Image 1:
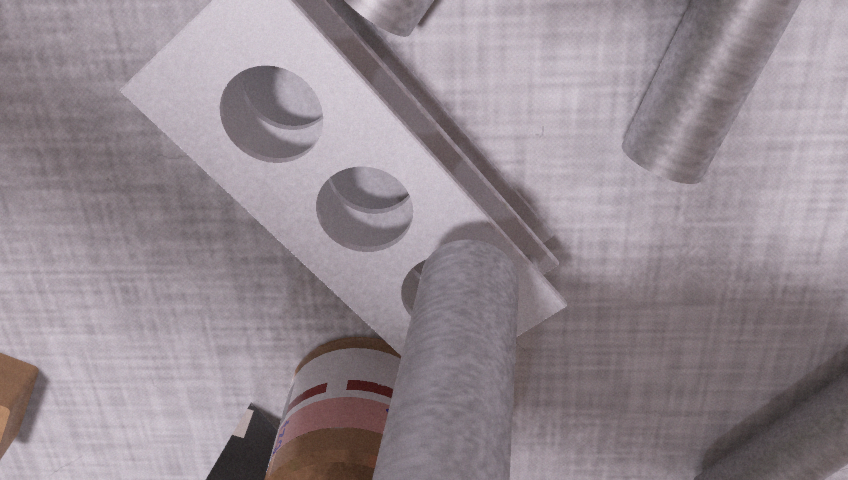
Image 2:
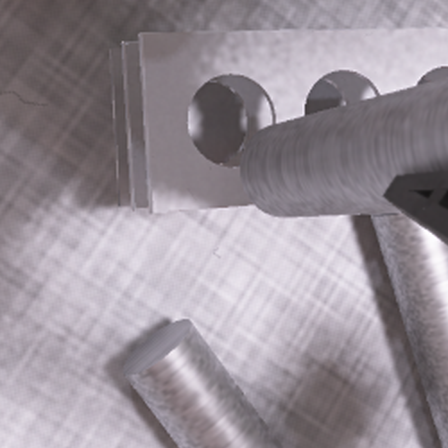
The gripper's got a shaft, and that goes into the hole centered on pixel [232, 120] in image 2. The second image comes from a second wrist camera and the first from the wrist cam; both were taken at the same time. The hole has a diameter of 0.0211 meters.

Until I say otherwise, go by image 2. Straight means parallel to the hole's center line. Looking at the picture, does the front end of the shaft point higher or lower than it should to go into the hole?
lower
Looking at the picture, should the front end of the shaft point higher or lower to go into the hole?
higher
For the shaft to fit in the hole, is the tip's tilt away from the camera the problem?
No
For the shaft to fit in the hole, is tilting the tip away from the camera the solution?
Yes
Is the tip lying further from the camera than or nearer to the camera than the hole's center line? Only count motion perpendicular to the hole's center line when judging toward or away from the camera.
Further
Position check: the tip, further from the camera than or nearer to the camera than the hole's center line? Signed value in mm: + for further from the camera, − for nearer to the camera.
+6.6
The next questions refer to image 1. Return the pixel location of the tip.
[469, 281]
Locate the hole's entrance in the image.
[446, 294]
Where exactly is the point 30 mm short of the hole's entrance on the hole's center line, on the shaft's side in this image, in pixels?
[444, 381]
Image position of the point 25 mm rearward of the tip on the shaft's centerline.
[458, 359]
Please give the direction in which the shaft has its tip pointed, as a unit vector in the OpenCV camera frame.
[0.13, -0.52, 0.85]
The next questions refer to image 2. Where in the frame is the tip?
[283, 170]
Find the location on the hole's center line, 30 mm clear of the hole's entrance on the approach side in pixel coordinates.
[282, 114]
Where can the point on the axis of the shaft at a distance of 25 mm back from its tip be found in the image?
[338, 161]
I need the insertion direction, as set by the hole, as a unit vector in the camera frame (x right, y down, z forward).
[-0.35, 0.03, 0.94]
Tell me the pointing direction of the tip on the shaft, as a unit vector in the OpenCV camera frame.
[-0.39, 0.11, 0.91]
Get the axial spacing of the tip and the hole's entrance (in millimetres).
12.9
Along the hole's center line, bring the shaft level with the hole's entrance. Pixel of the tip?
[262, 169]
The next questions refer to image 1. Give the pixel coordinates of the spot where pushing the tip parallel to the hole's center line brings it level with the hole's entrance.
[469, 249]
